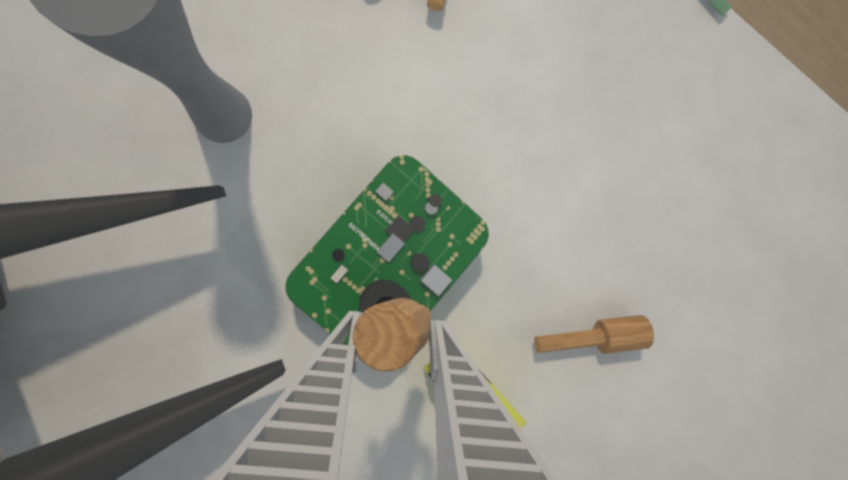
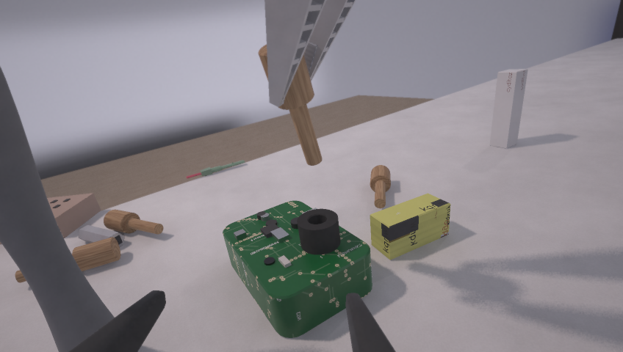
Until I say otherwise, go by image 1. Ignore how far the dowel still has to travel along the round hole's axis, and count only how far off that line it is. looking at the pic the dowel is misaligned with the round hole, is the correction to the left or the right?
to the left

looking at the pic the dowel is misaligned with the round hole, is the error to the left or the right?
to the right

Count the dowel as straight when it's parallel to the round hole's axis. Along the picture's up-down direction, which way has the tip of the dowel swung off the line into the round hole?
Downward

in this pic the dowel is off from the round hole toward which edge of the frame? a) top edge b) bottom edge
a

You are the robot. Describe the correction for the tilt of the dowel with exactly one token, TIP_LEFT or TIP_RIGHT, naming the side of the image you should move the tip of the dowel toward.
TIP_LEFT
